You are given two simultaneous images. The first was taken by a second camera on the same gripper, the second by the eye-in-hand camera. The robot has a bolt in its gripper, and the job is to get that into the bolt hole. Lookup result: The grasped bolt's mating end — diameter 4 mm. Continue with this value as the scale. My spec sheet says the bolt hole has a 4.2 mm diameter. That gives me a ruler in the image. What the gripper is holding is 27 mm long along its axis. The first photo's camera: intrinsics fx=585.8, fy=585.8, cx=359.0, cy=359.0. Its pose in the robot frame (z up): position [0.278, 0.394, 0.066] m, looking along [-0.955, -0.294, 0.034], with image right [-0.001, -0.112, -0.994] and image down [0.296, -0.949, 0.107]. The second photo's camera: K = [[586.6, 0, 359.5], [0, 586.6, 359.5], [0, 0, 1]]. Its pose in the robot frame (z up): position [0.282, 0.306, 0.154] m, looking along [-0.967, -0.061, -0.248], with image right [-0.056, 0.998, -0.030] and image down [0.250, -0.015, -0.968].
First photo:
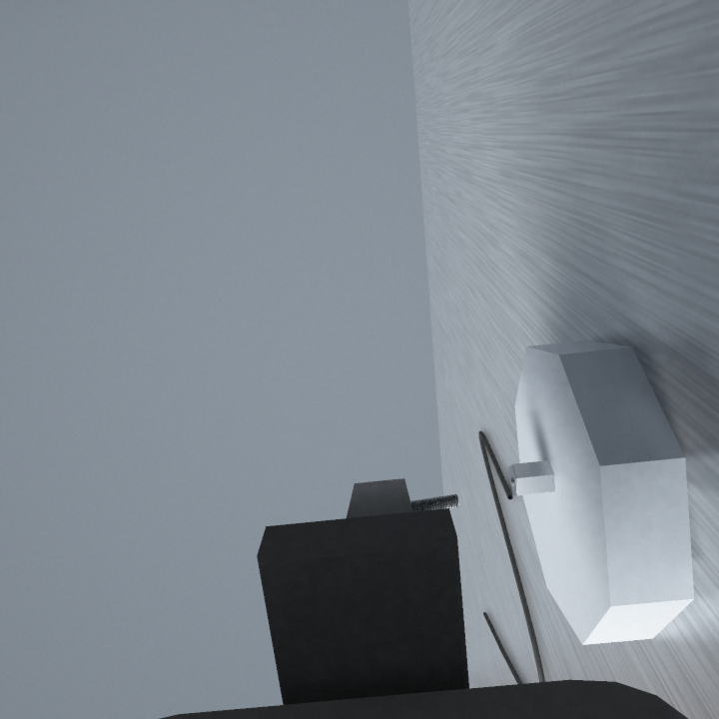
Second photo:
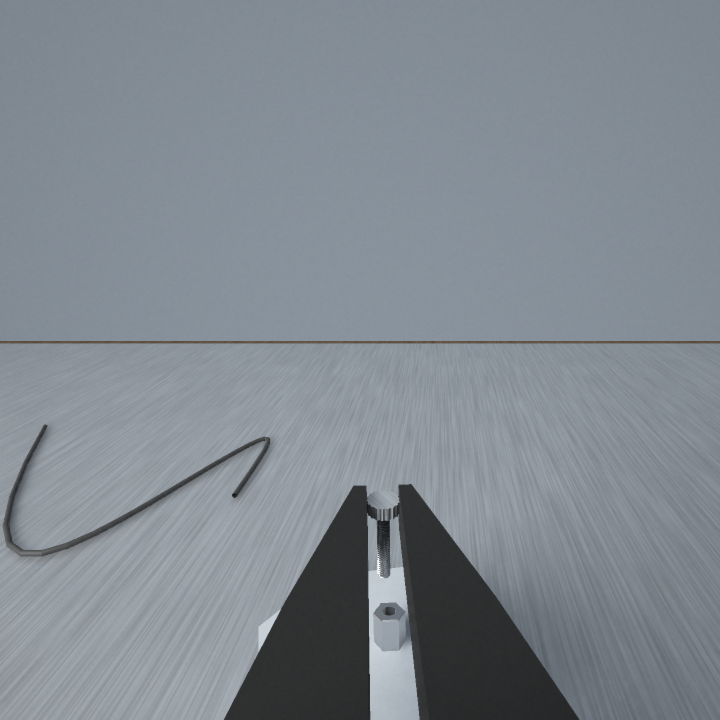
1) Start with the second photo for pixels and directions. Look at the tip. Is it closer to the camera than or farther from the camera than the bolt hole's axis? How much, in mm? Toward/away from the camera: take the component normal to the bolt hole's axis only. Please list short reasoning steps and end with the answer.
The second photo: tip at [383, 574], bolt hole at [389, 611]
The first photo: tip at [457, 500], bolt hole at [512, 480]
Let g be the gap along the axis, d the offset away from the second photo's camera, and s the offset to the right in the second photo
s ≈ -1.4 mm
In the second photo it looks 10.1 mm out along the axis: 0.79 g + 0.61 d = 10.1
In the first photo it looks 16.2 mm out along the axis: 0.98 g + 0.17 d - 0.09 s = 16.2
Solving: g = 17.5 mm, d = -6.0 mm
=> 6.0 mm closer

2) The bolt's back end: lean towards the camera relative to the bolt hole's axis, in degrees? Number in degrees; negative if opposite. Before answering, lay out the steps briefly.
If it were straight, the bolt would be seen about 55° from end-on
It's seen about 49° from end-on
Its back end leans 55 - 49 = 6° closer to the camera, so its tip points farther from the camera
=> +6

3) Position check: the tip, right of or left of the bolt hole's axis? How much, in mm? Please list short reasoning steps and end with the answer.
Tip at [383, 574], bolt hole at [389, 611]
Gap along the axis ≈ 17.4 mm
Pushed straight in, it lands at [384, 624]
Its miss has a component of 4.6 px left
Scale that way ≈ 3.19 px/mm
Offset = 4.6 / 3.19 = 1.4 mm
=> 1.4 mm left

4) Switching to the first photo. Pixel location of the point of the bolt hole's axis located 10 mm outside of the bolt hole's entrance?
[479, 483]

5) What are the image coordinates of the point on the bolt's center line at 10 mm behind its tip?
[424, 505]

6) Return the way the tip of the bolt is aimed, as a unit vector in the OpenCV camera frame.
[0.99, -0.13, 0.08]

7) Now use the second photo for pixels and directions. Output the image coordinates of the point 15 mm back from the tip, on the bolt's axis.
[383, 533]

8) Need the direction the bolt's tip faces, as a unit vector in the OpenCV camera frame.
[0.02, 0.93, 0.36]

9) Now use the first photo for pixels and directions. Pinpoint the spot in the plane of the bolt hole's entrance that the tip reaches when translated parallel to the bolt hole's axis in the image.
[518, 494]

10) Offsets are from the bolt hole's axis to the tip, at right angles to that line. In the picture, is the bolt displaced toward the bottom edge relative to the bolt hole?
Yes

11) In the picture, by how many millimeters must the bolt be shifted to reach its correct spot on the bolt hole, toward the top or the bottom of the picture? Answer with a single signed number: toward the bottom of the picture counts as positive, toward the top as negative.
-4.2 mm
